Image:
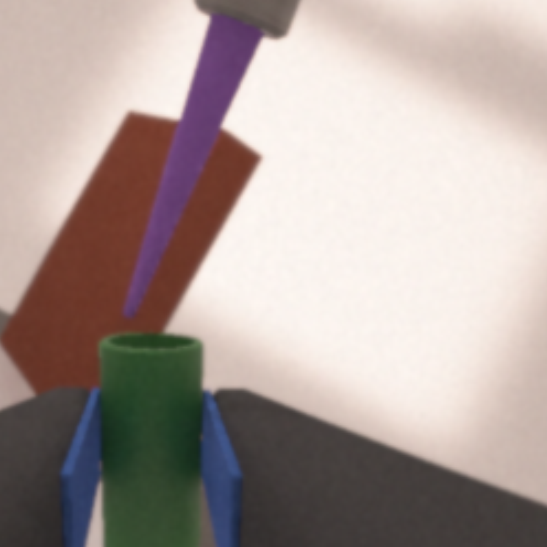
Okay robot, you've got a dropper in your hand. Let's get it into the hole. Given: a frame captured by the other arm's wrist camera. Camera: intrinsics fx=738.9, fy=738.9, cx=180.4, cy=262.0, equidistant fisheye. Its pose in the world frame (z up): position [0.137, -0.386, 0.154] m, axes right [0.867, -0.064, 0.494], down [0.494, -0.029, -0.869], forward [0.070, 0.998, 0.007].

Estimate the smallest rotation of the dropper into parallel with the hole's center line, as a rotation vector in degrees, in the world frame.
[-8, -19, -6]
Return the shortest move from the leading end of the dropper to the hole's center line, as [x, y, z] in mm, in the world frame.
[3.2, -1.8, 1.7]
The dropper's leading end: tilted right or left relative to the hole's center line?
Left
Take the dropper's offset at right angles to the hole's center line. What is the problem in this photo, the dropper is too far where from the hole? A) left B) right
A
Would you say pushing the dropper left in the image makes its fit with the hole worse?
Yes
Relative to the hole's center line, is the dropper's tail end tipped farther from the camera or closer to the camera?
Closer
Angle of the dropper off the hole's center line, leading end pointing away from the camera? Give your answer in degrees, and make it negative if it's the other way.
10
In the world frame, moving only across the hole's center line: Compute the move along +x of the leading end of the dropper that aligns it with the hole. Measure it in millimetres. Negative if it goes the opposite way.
3.2
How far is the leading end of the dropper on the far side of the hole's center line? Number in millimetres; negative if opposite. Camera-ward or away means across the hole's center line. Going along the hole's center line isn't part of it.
1.7
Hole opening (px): x=151, y=340
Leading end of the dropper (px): x=128, y=315
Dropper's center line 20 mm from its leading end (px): x=172, y=195
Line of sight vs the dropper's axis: 72°
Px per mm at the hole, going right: 6.5
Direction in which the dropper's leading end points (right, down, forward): [-0.35, 0.91, 0.21]
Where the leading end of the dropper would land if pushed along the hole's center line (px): x=128, y=338
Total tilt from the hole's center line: 22°
